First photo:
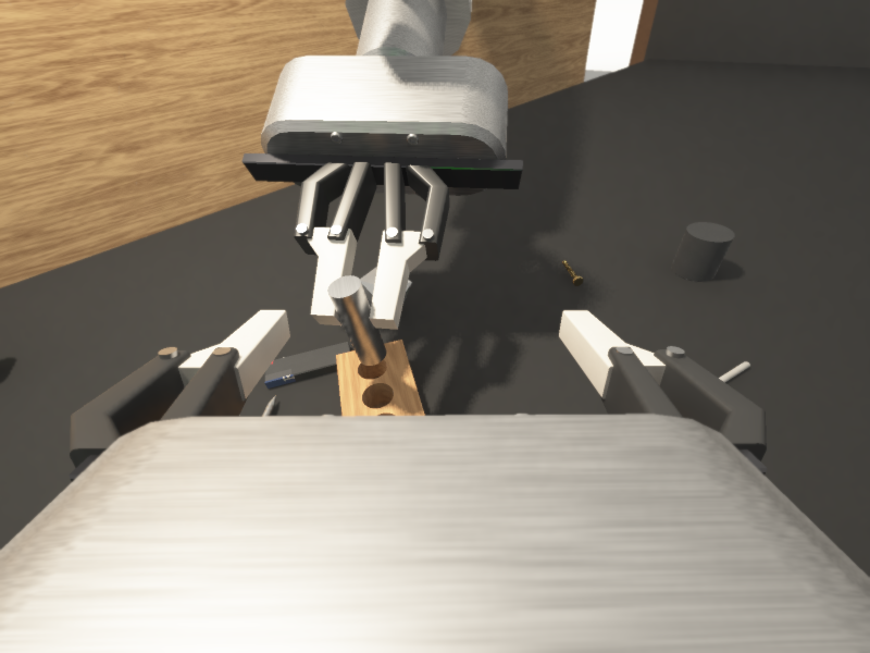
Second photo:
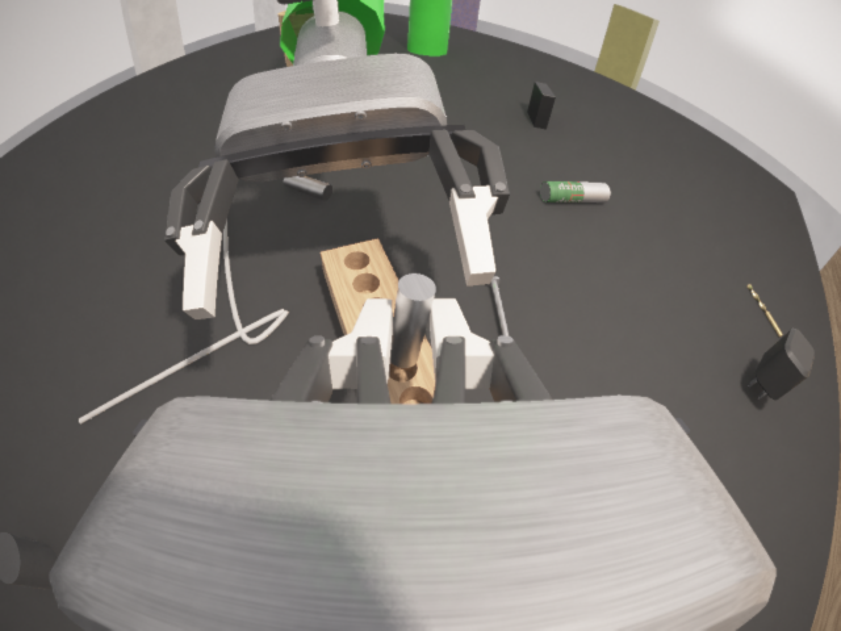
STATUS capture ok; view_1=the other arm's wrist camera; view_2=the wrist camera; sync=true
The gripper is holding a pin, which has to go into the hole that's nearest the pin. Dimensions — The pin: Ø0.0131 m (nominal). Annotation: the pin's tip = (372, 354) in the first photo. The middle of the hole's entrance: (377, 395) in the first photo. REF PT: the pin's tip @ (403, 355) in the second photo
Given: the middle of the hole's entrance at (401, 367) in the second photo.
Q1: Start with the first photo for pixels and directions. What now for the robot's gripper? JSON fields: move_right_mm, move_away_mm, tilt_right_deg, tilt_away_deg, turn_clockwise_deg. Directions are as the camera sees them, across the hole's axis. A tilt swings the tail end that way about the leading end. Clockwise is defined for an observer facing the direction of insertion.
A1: {"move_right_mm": -2.6, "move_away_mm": -5.7, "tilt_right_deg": 6, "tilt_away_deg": 3, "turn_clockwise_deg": 0}
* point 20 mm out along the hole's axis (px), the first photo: (370, 367)
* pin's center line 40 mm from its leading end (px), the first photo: (344, 287)
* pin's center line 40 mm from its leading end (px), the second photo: (416, 288)
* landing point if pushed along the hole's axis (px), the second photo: (401, 379)
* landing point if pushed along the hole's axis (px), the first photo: (380, 385)
